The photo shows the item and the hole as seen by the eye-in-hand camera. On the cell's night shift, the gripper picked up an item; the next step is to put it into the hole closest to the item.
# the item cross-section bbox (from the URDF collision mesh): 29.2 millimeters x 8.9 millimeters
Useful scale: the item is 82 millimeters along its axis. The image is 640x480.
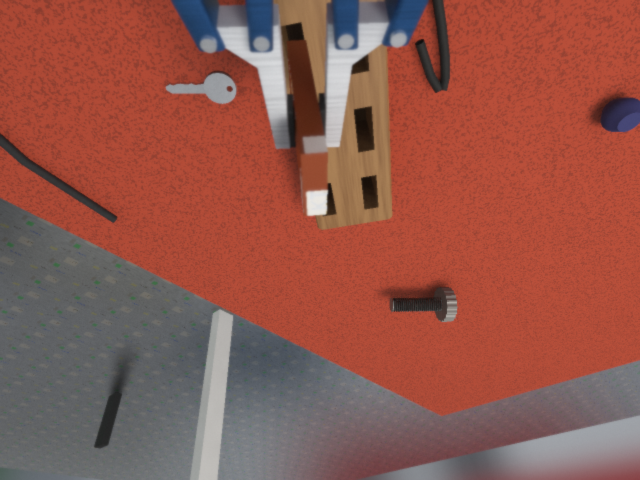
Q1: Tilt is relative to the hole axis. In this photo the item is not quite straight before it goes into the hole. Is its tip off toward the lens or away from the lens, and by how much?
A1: Toward the lens, 2.8°
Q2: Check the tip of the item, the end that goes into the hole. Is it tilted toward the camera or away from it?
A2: Toward the camera
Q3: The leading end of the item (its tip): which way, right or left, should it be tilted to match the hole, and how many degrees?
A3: Right, 2.5°
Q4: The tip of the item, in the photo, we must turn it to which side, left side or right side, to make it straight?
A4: right
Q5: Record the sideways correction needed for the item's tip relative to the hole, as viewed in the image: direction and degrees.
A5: Right, 2.5°
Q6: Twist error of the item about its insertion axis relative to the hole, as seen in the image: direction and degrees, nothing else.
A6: clockwise 8.9°
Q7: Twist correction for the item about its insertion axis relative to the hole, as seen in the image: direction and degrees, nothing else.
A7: counterclockwise 8.9°
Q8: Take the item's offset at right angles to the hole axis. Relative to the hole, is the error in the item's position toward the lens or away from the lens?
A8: Toward the lens
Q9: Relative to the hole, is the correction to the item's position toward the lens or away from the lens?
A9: Away from the lens
